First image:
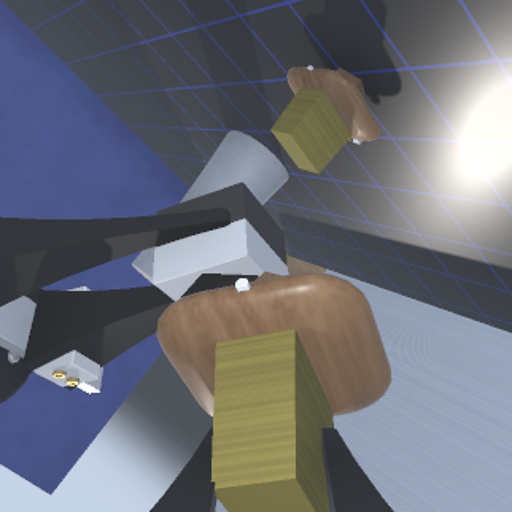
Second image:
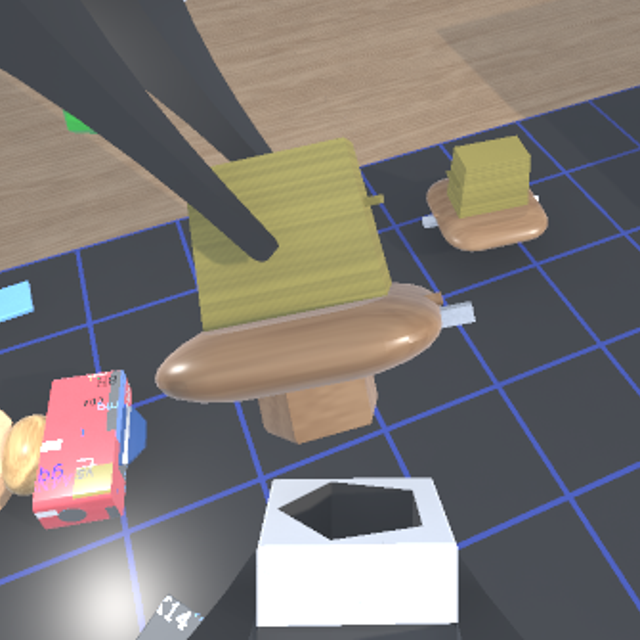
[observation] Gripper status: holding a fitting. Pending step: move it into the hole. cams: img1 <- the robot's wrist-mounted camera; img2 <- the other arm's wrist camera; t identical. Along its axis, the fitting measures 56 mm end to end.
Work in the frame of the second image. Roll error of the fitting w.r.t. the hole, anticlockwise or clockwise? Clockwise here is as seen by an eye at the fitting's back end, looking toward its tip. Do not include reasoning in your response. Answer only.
Clockwise

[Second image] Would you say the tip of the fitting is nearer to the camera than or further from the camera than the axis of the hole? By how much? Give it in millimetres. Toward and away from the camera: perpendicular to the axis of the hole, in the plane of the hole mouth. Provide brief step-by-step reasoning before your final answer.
The second image: tip at [326, 421], hole at [354, 507]
The first image: tip at [278, 300], hole at [224, 293]
Let g be the gap along the axis, d the offset away from the second image's camera, and s the offset to the right in the second image
s ≈ -5.5 mm
In the second image it looks 16.3 mm out along the axis: 0.93 g + 0.36 d + 0.01 s = 16.3
In the first image it looks 14.9 mm across the axis (right is positive): 0.9 d + 0.44 s = 14.9
Solving: g = 10.1 mm, d = 19.2 mm
Answer: 19.2 mm further

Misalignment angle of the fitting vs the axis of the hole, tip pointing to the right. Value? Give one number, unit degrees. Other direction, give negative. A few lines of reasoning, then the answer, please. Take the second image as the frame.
Tip at [326, 421]
50 mm back along its center line: [277, 184]
If it were straight, that would be at [326, 179]
The difference has a component of 49.1 px to the left
At about 4.78 px/mm, that's 49.1 / 4.78 = 10.3 mm
Its back end leans asin(10.3 / 50) = 12° that way, so its tip points to the right
Answer: +12

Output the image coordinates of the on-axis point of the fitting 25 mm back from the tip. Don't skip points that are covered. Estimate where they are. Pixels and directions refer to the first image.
[277, 382]

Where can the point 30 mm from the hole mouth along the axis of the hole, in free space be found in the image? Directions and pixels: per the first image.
[227, 394]

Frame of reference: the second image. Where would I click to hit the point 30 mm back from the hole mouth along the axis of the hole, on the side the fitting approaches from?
[354, 339]

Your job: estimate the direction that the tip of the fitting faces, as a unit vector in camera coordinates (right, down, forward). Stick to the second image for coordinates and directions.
[0.21, 0.98, -0.03]

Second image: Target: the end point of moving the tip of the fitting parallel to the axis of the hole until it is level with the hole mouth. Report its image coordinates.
[326, 471]

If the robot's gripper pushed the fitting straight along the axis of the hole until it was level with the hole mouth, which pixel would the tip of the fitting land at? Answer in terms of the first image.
[275, 268]

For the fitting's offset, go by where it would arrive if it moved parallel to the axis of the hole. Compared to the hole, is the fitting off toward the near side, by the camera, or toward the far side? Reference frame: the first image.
Toward the near side, 12.7 mm.
